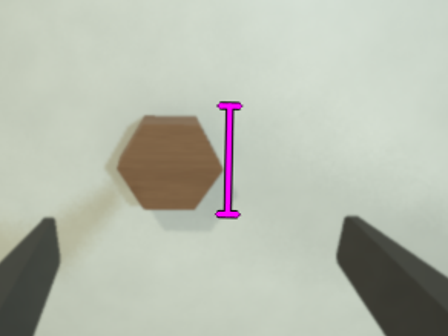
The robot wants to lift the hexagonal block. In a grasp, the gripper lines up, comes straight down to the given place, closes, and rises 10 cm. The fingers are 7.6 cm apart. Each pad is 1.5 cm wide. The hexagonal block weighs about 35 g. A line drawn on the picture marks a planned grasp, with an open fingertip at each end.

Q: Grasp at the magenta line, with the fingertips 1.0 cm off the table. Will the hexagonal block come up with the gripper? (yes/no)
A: no
